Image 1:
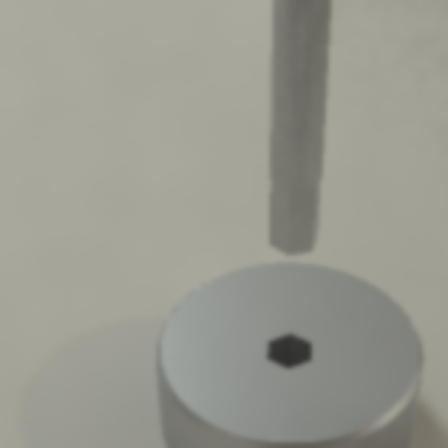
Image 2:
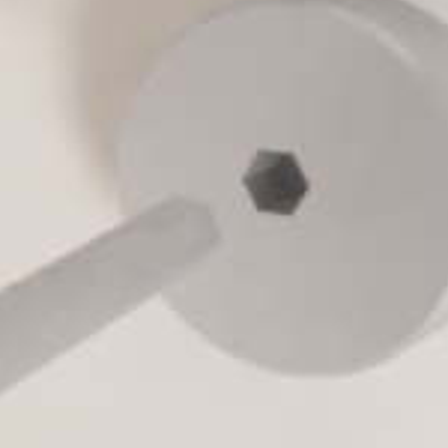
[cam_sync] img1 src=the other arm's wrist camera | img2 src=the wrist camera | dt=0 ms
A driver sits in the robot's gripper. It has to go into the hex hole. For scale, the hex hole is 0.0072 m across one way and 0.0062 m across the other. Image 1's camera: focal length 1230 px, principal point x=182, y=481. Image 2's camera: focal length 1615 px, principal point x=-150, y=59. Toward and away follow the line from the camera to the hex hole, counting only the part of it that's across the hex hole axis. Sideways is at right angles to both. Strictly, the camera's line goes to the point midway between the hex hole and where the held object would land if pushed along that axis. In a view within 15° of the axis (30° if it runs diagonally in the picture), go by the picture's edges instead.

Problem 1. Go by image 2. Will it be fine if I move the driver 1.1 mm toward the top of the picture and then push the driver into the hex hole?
No. Swing the driver's tail end 5° toward the top of the picture, pivoting on its tip. Roll it 11° anticlockwise, as seen from its tail end. Then make that move, and guide it straight in.
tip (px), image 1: x=293, y=243
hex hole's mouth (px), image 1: x=289, y=351
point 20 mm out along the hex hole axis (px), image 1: x=294, y=238
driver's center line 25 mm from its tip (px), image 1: x=299, y=60
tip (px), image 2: x=190, y=228
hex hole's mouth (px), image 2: x=275, y=182
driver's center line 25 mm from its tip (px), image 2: x=46, y=313
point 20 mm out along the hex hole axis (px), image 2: x=174, y=220
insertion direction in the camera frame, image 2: [0.64, -0.11, 0.76]
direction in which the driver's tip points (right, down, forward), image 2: [0.60, -0.18, 0.78]
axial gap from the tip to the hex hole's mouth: 18.2 mm
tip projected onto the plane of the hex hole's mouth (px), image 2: x=281, y=193
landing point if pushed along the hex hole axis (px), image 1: x=289, y=345
